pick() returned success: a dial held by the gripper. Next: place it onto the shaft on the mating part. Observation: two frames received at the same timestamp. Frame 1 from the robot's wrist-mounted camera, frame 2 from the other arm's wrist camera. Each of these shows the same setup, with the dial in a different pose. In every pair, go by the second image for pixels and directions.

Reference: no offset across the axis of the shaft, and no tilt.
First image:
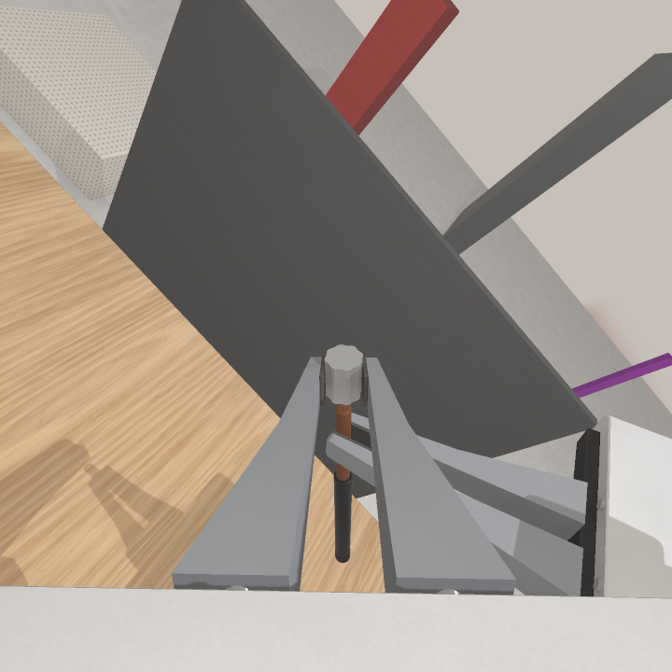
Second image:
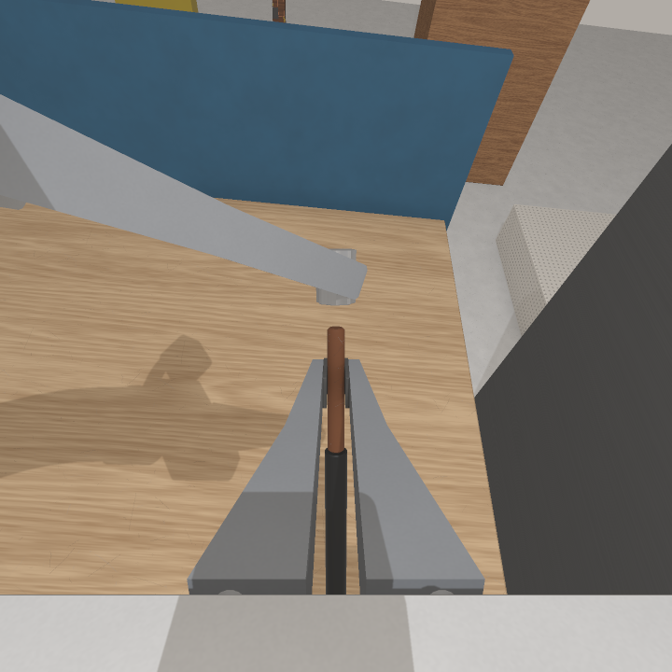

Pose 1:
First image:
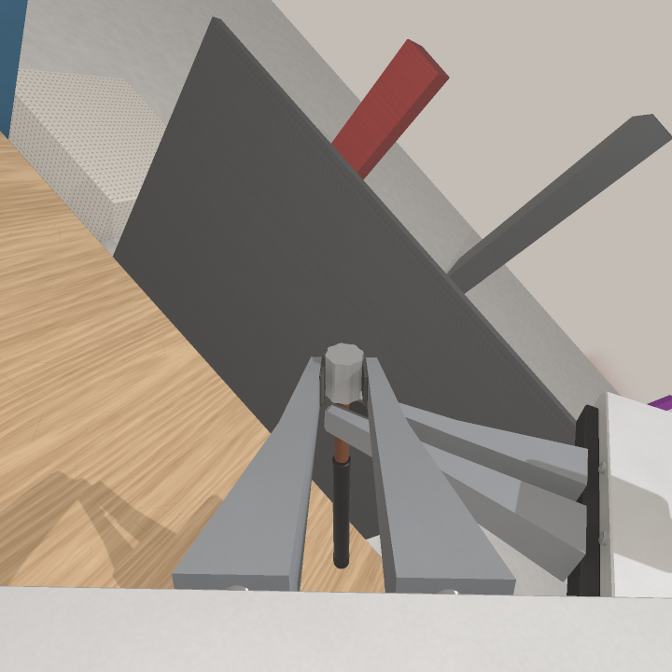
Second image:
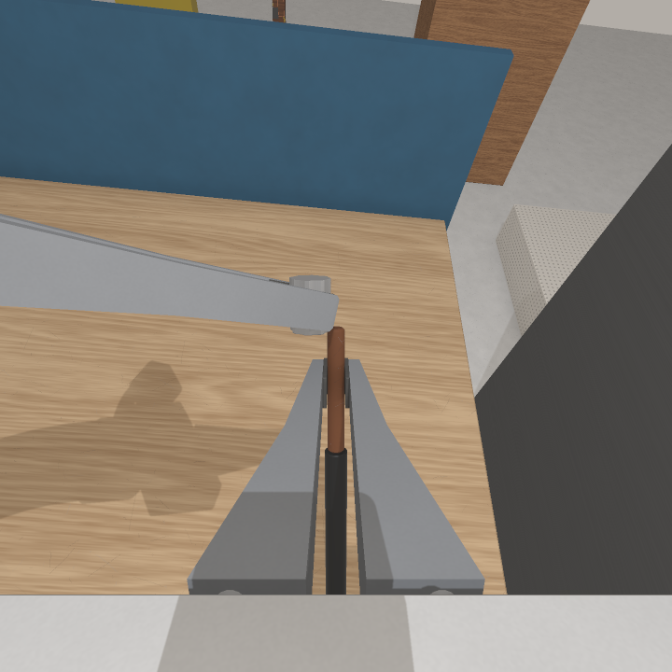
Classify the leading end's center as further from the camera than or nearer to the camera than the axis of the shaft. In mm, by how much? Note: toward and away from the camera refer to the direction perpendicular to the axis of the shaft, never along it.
Nearer, 5.5 mm
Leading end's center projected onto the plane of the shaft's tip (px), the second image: [310, 331]
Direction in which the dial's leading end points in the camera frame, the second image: [-0.01, 0.96, 0.27]

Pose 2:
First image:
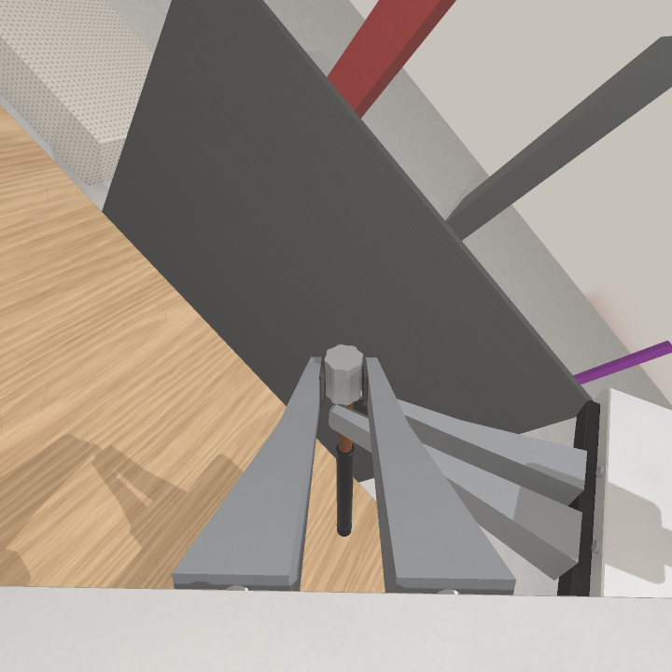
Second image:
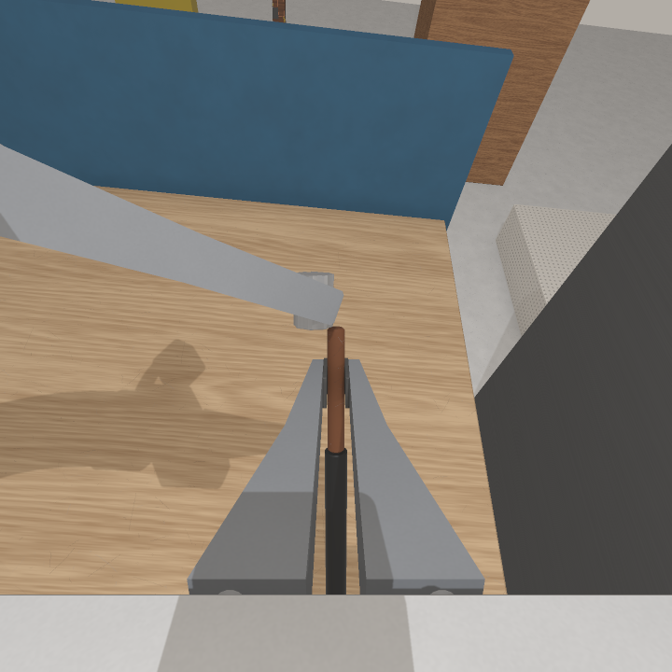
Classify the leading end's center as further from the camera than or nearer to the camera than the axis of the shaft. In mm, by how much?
Nearer, 3.0 mm
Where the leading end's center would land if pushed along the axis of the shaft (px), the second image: [313, 329]
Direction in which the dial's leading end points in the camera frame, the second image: [-0.02, 0.97, 0.24]

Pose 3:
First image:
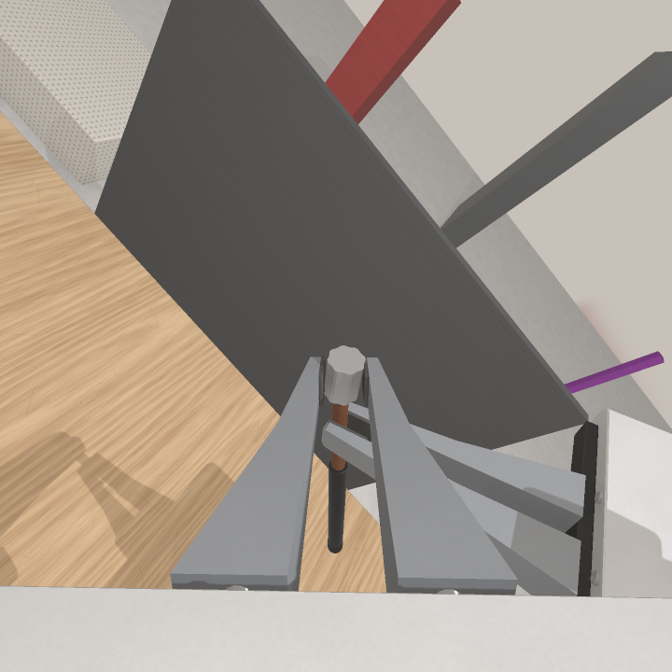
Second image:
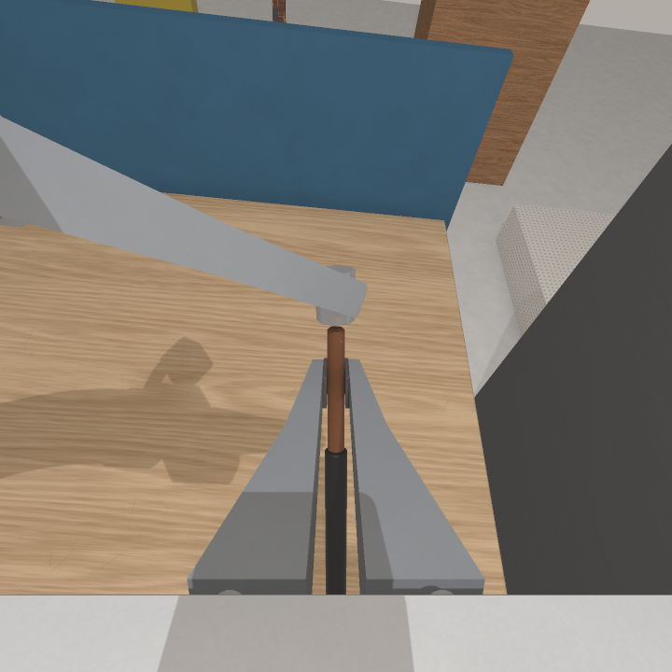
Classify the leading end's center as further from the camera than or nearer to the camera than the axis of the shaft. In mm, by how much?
Further, 0.1 mm
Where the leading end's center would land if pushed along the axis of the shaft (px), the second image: [335, 327]
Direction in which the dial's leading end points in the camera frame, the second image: [0.01, 0.93, 0.36]
